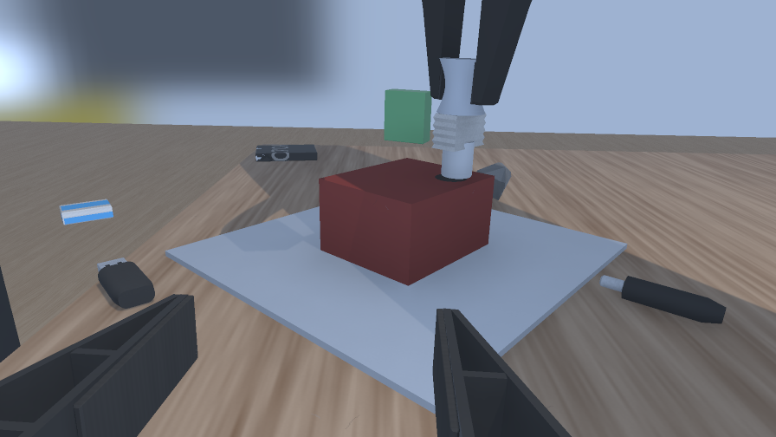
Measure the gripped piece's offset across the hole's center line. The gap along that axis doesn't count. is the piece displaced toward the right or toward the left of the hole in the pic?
toward the right
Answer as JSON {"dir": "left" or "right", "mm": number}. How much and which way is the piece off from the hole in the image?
{"dir": "right", "mm": 2.7}
